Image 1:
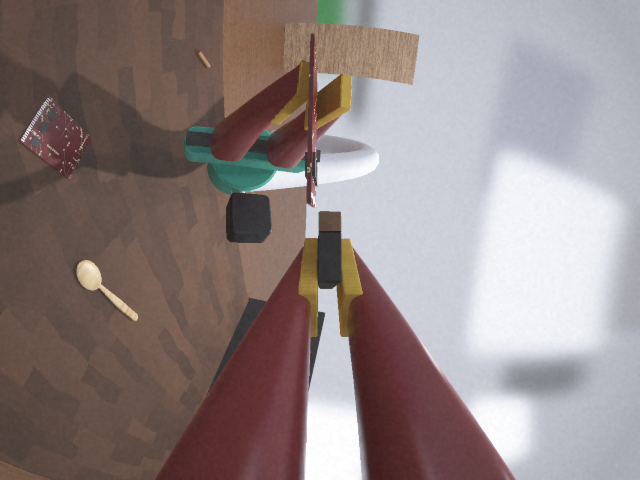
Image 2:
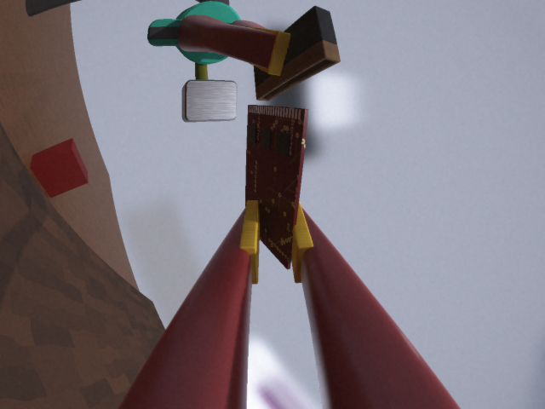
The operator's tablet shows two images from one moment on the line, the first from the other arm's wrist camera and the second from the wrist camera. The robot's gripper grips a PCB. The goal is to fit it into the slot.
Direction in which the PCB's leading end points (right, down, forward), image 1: [-0.01, 1.00, 0.09]
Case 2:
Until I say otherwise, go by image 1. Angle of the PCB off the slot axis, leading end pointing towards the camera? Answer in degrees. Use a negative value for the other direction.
-18
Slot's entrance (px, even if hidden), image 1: [327, 230]
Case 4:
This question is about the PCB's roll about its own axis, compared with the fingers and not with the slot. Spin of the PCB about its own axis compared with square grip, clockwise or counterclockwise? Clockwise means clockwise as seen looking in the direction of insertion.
Clockwise
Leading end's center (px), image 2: [272, 105]
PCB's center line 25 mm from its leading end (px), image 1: [312, 148]
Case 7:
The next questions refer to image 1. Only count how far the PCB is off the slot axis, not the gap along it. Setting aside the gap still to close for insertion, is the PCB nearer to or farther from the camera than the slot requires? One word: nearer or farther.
nearer
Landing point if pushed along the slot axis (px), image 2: [270, 86]
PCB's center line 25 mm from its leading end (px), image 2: [268, 161]
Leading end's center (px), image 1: [312, 206]
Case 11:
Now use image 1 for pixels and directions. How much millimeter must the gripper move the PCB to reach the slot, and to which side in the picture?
6.8 mm to the right
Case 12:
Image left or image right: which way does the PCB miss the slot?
Image left
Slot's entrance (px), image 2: [290, 83]
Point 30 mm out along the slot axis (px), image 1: [327, 168]
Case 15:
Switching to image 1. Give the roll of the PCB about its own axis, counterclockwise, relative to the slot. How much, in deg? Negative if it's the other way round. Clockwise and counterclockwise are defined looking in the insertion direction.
-1
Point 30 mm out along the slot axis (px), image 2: [297, 151]
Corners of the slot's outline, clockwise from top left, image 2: [261, 99], [325, 60], [333, 62], [267, 99]
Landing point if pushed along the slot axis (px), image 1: [311, 227]
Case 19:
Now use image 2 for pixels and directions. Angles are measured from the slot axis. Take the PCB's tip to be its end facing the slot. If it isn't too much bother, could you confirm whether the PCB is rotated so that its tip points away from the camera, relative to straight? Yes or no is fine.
No
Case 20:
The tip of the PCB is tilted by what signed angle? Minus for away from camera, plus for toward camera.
+15°
